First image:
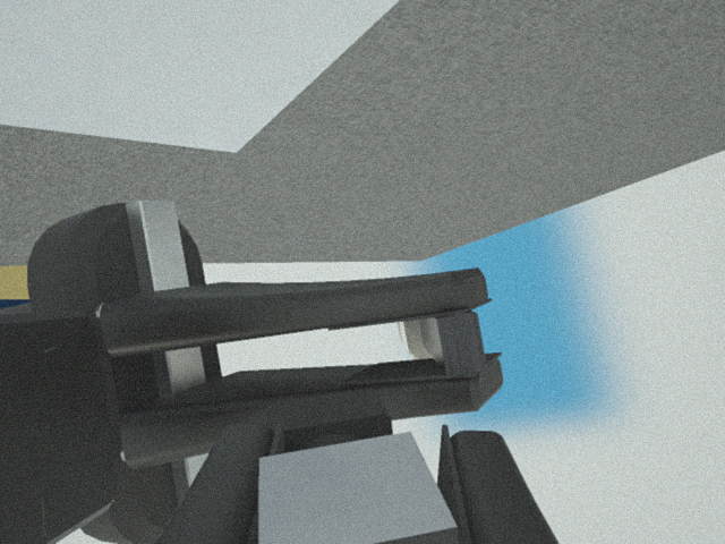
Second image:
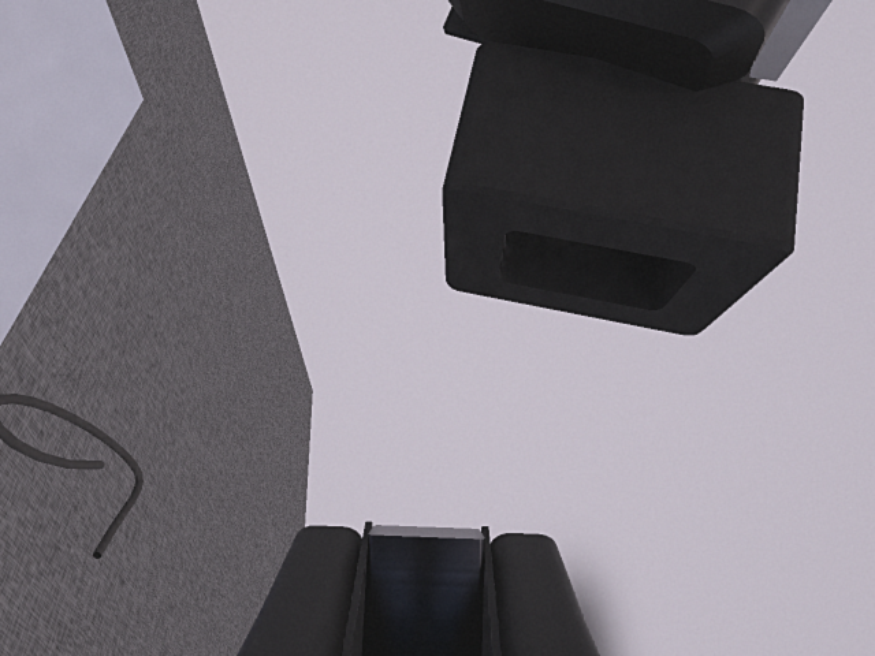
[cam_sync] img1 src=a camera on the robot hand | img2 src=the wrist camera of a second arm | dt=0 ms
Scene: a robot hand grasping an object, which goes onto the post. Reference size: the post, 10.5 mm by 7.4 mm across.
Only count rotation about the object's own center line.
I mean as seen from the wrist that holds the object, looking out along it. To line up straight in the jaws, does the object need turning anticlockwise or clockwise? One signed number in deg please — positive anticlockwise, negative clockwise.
-8
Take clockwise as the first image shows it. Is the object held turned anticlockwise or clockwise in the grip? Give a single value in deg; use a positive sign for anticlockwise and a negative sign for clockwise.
8
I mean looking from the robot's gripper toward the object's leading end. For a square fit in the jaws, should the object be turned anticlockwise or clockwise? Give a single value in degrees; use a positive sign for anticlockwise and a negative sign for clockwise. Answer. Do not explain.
-8
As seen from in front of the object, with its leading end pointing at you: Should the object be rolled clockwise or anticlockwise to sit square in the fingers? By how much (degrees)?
8 degrees anticlockwise
